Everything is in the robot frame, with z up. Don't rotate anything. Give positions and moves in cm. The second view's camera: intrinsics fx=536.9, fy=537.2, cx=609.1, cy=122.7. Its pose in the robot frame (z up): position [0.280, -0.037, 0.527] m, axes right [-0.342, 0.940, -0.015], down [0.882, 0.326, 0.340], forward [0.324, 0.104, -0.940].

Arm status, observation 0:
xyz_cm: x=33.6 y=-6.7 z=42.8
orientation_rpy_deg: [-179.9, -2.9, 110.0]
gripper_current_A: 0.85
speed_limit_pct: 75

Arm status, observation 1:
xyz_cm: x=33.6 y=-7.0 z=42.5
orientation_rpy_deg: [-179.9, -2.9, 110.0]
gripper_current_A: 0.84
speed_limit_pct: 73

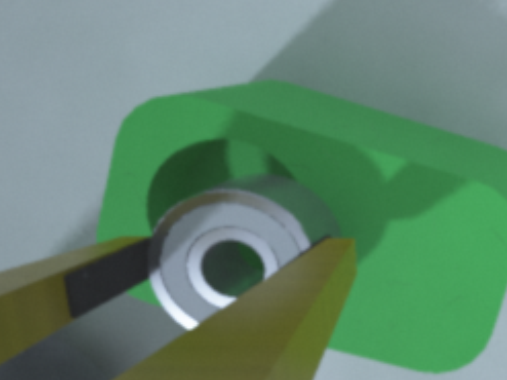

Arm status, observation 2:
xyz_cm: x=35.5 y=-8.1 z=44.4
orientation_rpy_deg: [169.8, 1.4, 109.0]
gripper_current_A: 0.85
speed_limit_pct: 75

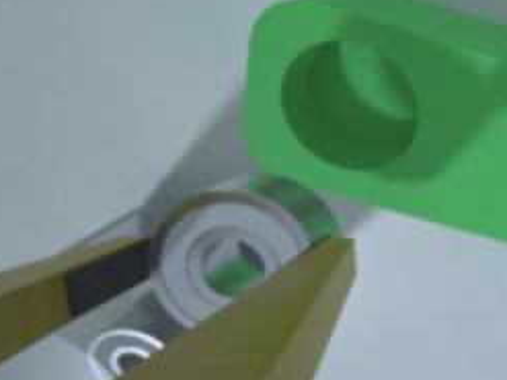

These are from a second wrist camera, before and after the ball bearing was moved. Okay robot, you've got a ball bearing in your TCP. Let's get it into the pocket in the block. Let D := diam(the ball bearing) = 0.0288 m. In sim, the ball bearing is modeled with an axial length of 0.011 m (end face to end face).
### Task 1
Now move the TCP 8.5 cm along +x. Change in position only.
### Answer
x=8.5 y=0.0 z=0.0
